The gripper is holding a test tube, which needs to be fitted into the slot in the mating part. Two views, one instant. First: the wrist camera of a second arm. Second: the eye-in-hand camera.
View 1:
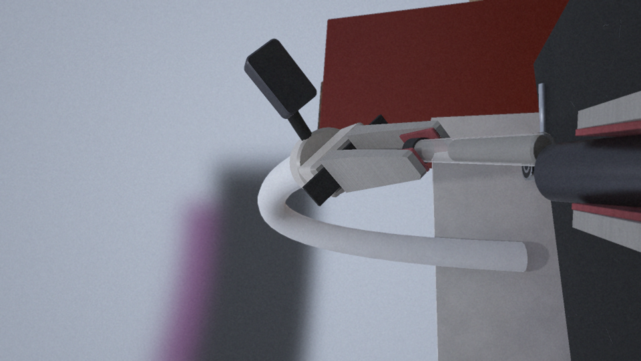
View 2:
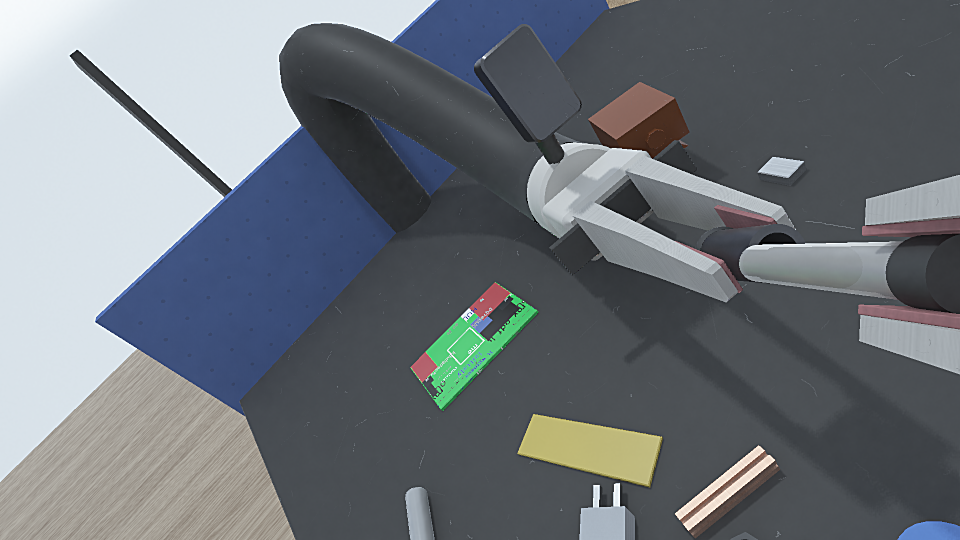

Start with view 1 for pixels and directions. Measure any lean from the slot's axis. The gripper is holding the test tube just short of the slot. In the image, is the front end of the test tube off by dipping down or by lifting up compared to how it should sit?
down

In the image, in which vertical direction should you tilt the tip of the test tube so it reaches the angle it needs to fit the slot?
Up

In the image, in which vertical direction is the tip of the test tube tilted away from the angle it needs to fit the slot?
Down

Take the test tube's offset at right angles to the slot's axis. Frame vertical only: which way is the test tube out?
Toward the top

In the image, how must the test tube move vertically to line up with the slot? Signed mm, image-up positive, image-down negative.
-9.0 mm

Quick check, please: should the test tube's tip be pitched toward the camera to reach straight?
Yes

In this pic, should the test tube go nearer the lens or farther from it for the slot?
Farther

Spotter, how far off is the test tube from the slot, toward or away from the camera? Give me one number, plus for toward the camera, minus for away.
+2.7 mm
